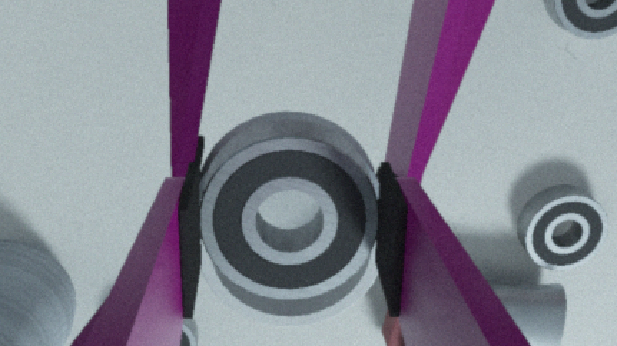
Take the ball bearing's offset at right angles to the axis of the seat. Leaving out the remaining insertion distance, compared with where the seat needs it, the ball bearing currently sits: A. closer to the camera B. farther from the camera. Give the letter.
A
